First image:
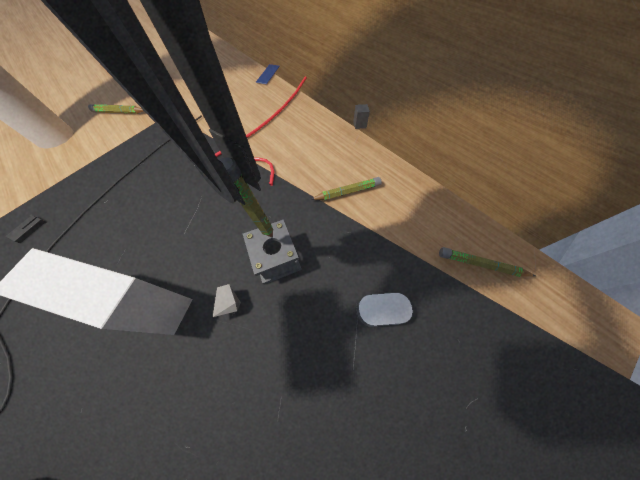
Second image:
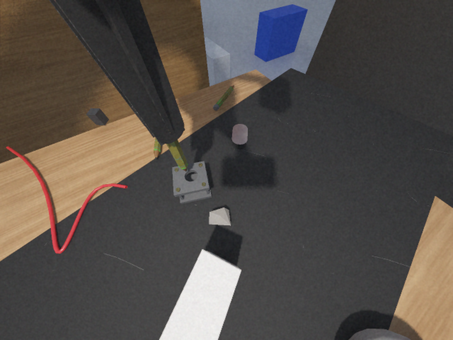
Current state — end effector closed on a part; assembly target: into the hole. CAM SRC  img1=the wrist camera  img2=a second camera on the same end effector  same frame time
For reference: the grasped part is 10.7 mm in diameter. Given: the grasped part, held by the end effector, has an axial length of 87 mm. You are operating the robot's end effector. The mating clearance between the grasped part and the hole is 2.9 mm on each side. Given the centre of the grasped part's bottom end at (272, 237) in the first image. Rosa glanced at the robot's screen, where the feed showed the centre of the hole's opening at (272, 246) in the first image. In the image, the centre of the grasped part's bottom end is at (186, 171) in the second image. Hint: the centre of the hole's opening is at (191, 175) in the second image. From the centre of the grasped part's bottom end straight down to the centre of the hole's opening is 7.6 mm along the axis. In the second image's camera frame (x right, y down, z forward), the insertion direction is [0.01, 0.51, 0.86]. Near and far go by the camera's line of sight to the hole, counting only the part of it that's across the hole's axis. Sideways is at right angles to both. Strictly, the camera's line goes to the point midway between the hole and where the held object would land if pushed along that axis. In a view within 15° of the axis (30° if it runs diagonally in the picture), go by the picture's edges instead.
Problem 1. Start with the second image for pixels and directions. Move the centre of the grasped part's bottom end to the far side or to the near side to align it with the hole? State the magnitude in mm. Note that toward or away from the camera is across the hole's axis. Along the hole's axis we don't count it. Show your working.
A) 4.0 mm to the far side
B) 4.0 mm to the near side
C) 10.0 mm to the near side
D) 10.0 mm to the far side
The second image: bottom at (186, 171), hole at (191, 175)
The first image: bottom at (272, 237), hole at (272, 246)
Let g be the gap along the axis, d the offset away from the second image's camera, and s the offset to the right in the second image
s ≈ -3.2 mm
In the second image it looks 7.3 mm out along the axis: 0.52 g + 0.85 d + 0.01 s = 7.3
In the first image it looks 3.5 mm across the axis (right is positive): 0.99 d + 0.15 s = 3.5
Solving: g = 7.5 mm, d = 4.0 mm
Answer: B

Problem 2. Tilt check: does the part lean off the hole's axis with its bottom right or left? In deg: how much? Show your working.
Bottom at (186, 171)
50 mm back along its center line: (174, 147)
If it were straight, that would be at (173, 144)
The difference has a component of 0.0 px right
At about 1.12 px/mm, that's 0.0 / 1.12 = 0.0 mm
Its top leans asin(0.0 / 50) = 0° that way
Answer: 0°

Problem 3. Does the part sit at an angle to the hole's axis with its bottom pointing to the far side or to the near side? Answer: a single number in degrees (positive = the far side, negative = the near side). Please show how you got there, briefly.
Bottom at (186, 171)
50 mm back along its center line: (174, 147)
If it were straight, that would be at (173, 144)
The difference has a component of 3.1 px to the near side
At about 0.82 px/mm, that's 3.1 / 0.82 = 3.8 mm
Its top leans asin(3.8 / 50) = 4° that way, so its bottom points to the far side
Answer: 4
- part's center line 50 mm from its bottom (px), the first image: (251, 205)
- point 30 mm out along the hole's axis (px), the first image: (263, 229)
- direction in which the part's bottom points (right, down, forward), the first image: [0.07, 0.41, 0.91]
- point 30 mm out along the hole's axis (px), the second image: (185, 162)
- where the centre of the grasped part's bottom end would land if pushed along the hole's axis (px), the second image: (187, 174)
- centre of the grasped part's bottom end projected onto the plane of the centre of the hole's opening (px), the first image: (273, 241)
